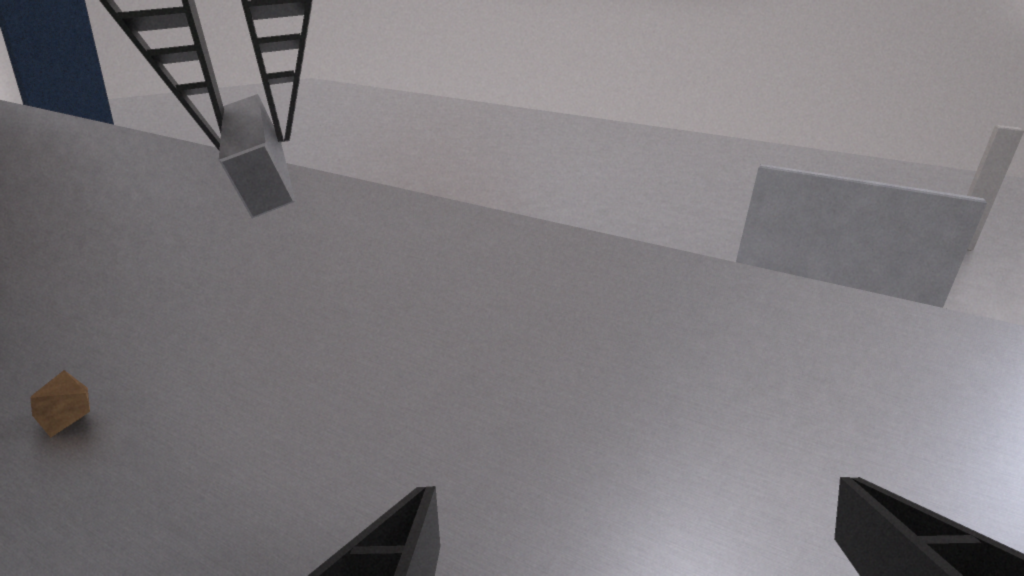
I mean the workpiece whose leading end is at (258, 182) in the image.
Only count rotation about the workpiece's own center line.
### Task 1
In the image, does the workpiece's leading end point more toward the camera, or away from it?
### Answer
toward

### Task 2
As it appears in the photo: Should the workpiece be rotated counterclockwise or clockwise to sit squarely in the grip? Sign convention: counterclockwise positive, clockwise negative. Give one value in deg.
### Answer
-11.4
